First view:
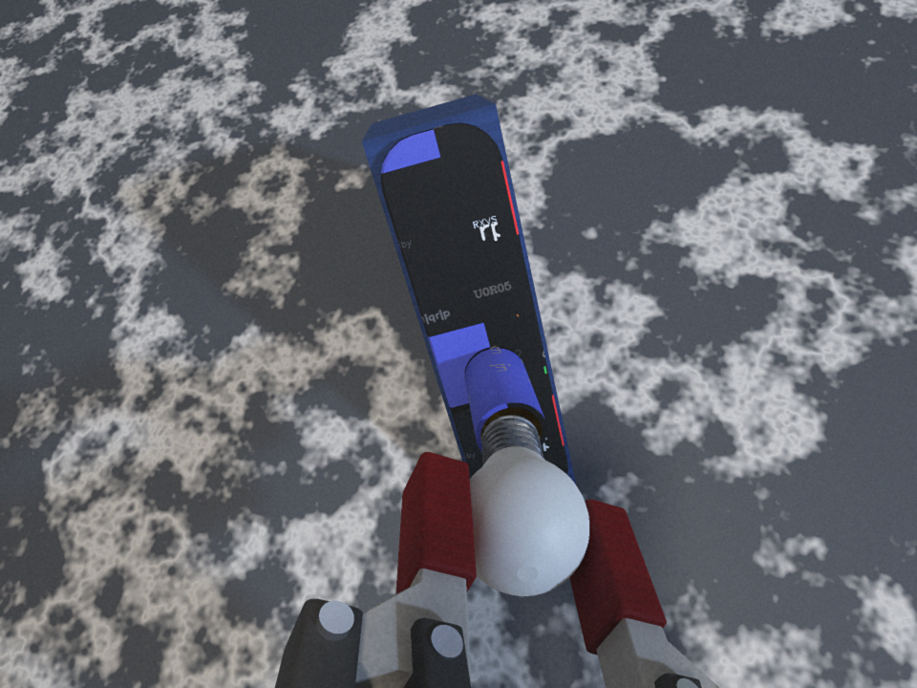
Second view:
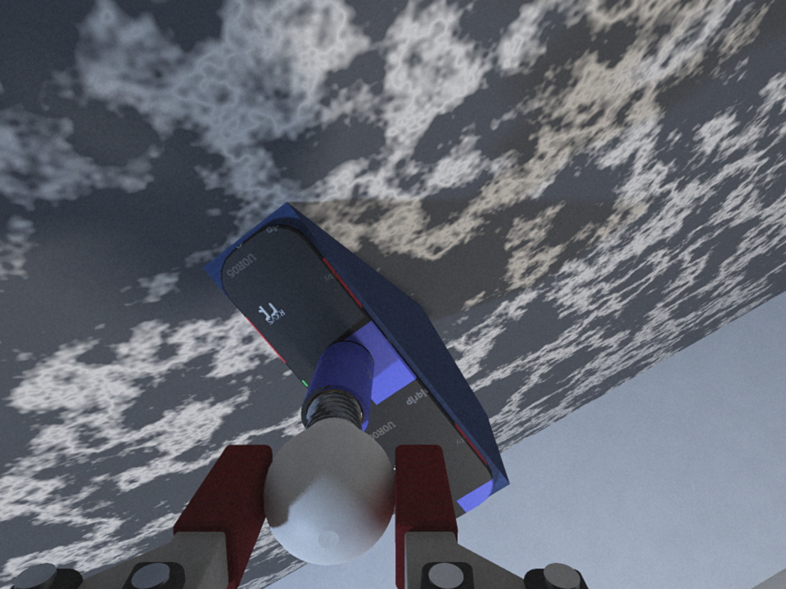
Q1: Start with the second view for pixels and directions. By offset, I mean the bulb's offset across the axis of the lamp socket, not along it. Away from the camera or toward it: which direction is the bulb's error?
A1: Toward the camera.

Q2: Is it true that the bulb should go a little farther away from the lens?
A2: Yes

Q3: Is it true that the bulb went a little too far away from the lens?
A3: No

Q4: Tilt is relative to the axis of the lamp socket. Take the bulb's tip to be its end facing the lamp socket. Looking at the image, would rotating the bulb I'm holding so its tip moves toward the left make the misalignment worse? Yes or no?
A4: Yes
